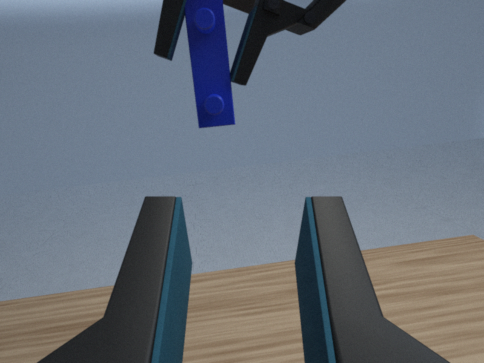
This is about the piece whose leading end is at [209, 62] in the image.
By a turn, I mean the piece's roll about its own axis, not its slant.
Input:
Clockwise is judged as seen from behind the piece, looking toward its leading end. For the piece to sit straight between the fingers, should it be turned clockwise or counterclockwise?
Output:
Counterclockwise
